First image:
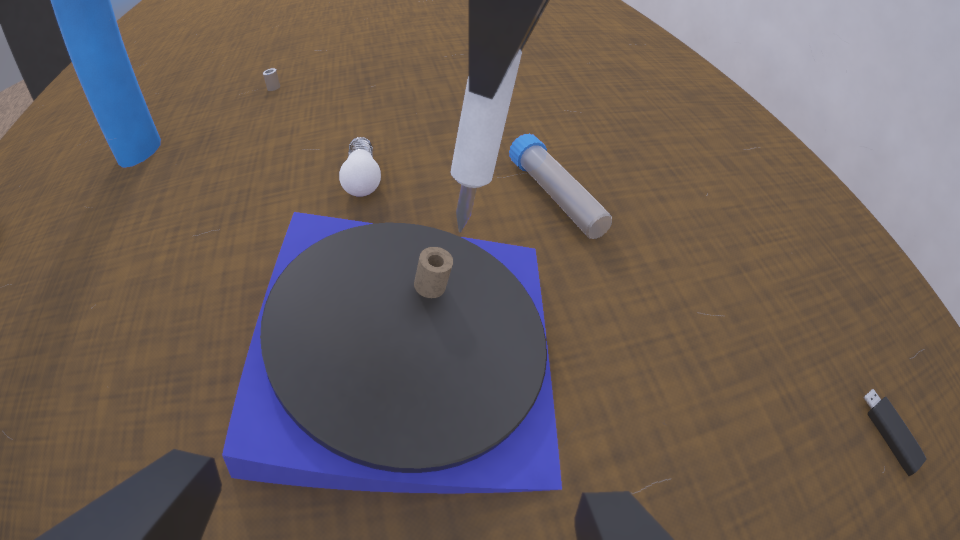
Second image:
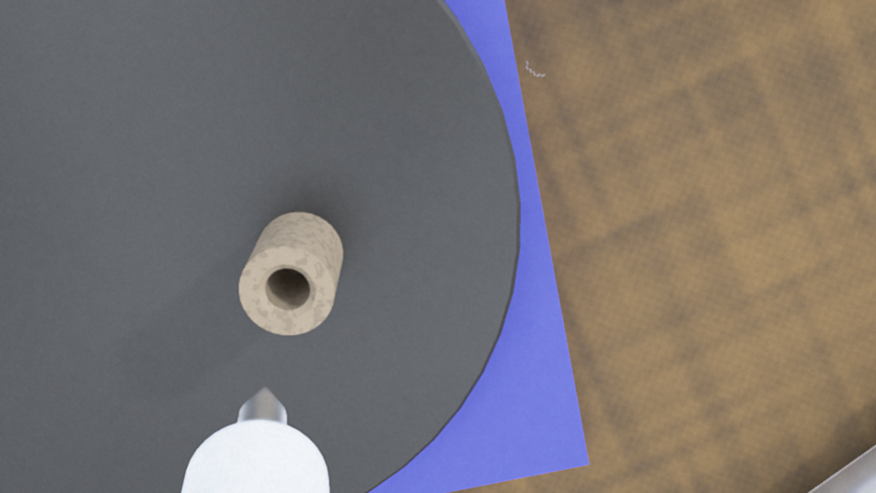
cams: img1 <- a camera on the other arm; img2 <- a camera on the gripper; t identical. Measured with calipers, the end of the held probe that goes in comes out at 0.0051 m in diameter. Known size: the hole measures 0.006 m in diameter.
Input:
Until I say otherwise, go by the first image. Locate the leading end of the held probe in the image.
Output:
(459,231)
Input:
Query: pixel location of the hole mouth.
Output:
(436,259)
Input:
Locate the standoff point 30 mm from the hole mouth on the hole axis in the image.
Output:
(452,197)
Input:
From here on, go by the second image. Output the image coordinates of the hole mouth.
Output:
(286,291)
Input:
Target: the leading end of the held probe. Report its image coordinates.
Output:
(264,389)
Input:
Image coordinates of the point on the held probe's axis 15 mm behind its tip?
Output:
(260,448)
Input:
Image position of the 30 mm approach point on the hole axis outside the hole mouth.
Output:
(248,400)
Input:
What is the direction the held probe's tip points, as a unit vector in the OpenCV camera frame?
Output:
[-0.15, -0.25, 0.96]
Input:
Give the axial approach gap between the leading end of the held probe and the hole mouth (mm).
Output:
17
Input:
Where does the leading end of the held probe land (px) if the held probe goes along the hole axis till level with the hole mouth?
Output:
(284,329)
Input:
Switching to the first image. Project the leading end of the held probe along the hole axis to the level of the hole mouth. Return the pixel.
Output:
(450,264)
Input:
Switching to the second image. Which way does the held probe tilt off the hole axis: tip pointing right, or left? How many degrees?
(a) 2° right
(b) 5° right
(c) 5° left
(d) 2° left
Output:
c
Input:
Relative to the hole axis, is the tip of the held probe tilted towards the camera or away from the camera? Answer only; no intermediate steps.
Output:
Away
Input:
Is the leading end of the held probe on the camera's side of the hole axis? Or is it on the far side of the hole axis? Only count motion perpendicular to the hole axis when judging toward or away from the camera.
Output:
Far side
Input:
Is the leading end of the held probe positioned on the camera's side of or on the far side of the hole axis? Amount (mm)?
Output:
5 mm to the far side
